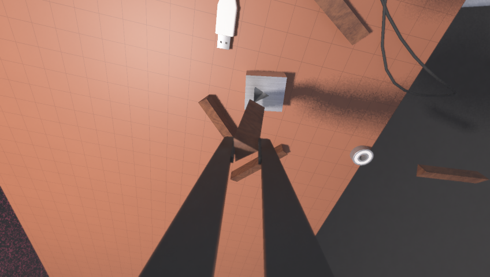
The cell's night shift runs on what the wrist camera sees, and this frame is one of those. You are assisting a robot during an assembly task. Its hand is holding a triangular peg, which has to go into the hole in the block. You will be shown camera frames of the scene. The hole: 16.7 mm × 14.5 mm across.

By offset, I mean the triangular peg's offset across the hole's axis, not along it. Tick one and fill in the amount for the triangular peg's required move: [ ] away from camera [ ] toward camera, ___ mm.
Toward camera, 3.8 mm

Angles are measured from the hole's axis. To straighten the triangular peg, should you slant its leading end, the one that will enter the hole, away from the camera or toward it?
toward

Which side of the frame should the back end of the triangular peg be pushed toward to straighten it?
Right

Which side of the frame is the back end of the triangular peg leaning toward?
Left

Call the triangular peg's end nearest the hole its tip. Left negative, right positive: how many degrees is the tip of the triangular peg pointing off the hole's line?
5°

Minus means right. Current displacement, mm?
4.4 mm

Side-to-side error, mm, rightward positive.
-4.4 mm

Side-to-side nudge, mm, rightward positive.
4.4 mm
